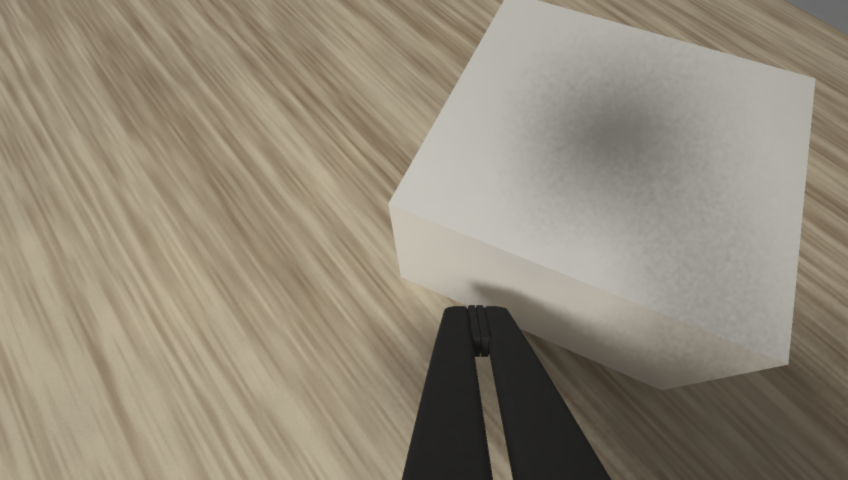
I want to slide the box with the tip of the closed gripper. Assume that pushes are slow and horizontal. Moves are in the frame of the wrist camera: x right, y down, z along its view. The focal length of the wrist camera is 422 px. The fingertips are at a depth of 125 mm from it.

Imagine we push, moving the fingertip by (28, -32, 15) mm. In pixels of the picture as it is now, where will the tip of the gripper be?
(554, 208)

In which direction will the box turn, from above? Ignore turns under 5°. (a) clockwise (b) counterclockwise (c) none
c

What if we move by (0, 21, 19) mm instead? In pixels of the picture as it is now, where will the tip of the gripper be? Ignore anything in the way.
(468, 365)

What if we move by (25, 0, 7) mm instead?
(553, 309)

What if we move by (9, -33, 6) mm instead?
(500, 205)

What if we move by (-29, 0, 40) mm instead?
(388, 295)
